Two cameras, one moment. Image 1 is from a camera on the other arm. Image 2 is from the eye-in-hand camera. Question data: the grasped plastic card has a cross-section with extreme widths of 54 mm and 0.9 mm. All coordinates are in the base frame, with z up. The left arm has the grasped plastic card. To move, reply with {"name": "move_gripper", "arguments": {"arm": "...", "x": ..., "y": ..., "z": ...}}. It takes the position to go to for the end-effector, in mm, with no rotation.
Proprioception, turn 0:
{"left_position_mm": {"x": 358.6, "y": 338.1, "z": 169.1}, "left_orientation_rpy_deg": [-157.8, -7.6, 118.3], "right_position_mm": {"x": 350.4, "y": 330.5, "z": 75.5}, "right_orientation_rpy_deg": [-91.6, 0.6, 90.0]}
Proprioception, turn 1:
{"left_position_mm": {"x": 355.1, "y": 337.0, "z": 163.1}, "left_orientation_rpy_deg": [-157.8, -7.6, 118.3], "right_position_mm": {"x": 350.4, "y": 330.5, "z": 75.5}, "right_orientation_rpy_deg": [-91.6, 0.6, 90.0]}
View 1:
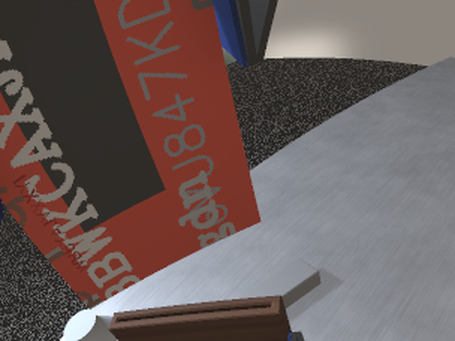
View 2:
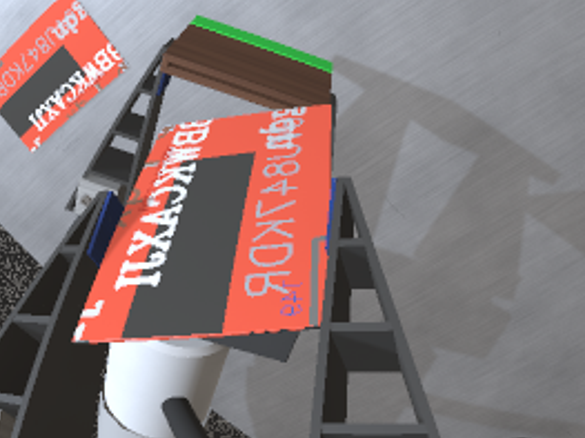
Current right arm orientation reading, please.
[-91.6, 0.6, 90.0]
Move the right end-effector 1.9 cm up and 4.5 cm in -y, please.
{"name": "move_gripper", "arguments": {"arm": "right", "x": 350.4, "y": 285.5, "z": 94.5}}
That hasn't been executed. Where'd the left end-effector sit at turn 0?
{"x": 358.6, "y": 338.1, "z": 169.1}
